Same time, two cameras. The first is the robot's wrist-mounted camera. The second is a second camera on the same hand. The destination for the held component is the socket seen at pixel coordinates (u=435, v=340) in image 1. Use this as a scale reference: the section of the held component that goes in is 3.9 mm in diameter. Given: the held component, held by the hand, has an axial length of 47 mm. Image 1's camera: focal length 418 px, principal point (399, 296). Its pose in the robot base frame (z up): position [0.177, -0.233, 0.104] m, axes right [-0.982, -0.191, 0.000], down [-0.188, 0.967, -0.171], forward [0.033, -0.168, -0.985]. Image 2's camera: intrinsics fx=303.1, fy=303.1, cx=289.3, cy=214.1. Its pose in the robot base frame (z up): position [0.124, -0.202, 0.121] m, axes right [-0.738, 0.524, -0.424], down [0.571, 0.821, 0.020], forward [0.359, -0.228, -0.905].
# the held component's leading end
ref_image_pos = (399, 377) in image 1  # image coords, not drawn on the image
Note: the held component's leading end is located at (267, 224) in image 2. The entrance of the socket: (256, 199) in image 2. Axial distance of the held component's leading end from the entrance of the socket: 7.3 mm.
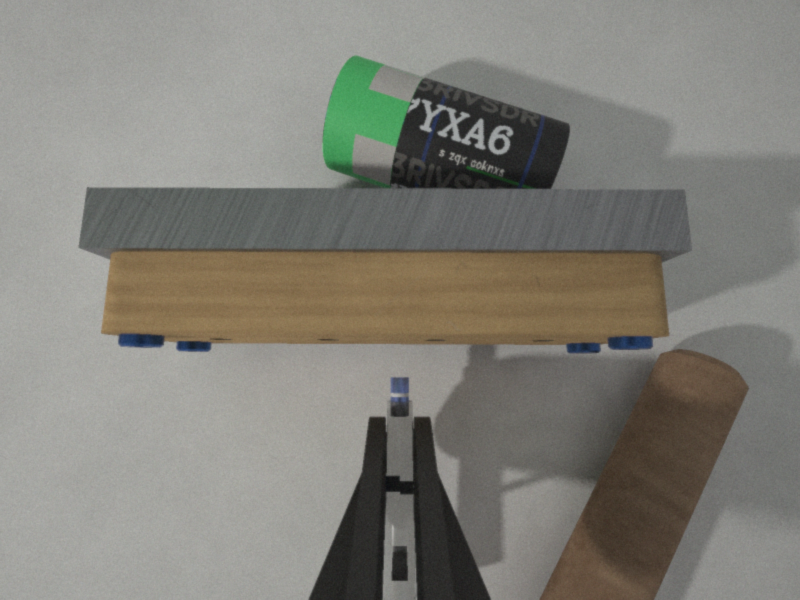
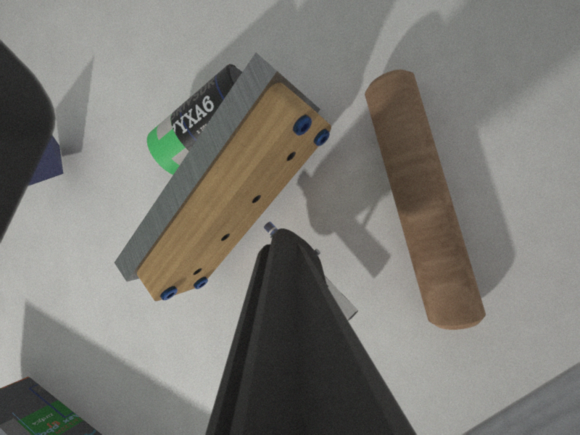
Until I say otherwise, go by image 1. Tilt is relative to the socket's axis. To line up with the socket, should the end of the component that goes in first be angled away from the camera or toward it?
away
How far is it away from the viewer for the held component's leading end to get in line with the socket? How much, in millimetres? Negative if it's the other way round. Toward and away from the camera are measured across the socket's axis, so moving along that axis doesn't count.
-7
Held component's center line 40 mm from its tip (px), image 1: (399, 582)
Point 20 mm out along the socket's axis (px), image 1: (436, 447)
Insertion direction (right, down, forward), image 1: [0.00, -0.99, 0.17]
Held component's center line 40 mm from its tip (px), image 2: (337, 300)
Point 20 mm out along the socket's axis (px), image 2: (290, 236)
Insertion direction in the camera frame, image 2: [-0.65, -0.70, 0.29]
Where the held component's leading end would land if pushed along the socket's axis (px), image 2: (255, 212)
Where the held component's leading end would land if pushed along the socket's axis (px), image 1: (399, 342)
